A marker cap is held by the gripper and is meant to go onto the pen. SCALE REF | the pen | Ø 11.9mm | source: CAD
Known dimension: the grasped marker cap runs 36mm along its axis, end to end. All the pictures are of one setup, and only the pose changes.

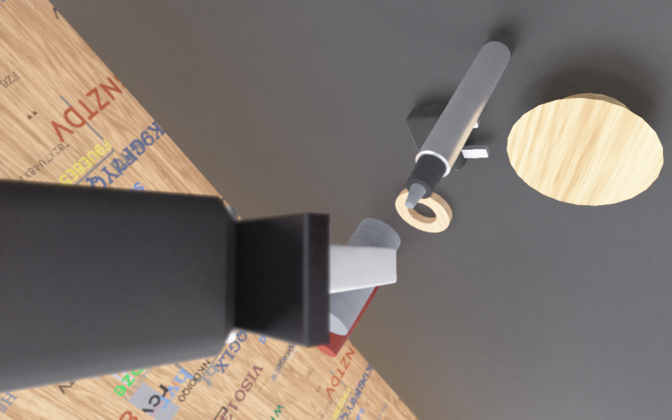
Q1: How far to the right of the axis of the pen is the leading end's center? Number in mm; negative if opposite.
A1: -3.8
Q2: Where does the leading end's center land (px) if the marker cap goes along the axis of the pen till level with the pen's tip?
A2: (402, 196)
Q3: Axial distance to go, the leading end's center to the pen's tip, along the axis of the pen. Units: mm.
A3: 17.9 mm

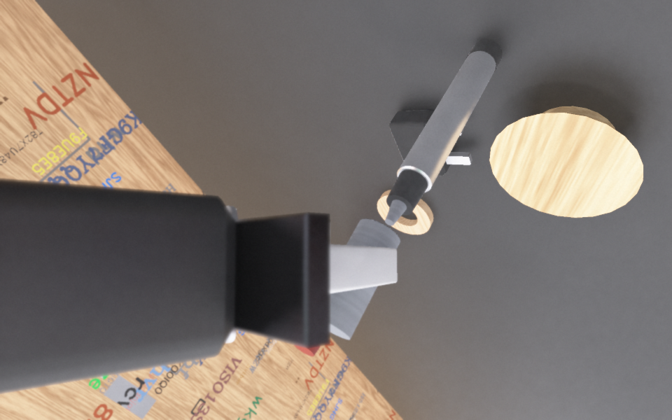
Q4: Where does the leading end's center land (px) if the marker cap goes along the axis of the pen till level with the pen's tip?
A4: (390, 213)
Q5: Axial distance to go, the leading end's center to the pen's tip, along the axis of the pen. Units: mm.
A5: 8.7 mm

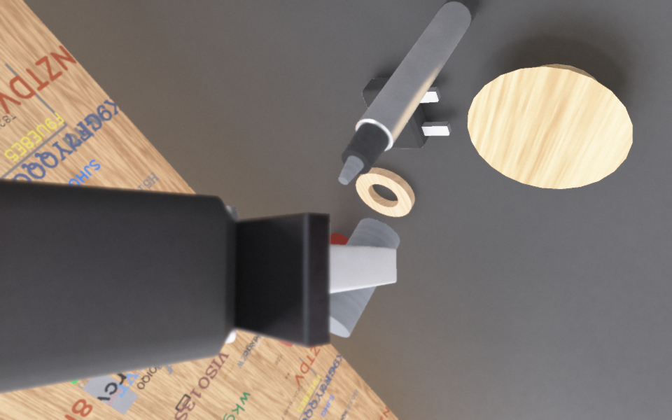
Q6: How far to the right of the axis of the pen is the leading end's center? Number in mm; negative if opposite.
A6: 19.3
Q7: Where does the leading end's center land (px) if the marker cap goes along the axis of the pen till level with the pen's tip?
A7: (380, 231)
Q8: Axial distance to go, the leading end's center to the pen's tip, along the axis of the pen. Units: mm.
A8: 0.6 mm
